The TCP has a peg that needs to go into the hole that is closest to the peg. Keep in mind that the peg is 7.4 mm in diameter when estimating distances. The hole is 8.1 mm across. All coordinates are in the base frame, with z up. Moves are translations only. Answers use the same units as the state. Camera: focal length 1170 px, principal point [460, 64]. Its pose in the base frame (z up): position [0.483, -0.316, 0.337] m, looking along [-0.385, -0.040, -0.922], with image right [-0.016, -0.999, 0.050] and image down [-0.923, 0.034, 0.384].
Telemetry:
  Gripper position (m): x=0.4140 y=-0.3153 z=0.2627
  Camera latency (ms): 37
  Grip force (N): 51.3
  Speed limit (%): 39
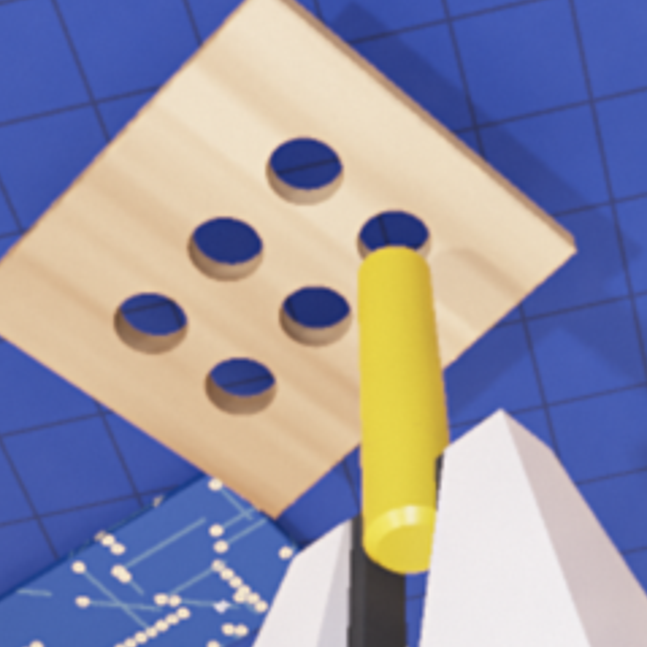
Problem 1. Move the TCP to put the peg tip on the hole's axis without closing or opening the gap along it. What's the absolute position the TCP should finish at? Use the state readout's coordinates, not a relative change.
x=0.4128 y=-0.3153 z=0.2627
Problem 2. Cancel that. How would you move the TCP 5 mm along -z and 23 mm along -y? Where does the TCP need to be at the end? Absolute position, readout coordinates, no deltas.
x=0.4140 y=-0.3383 z=0.2577
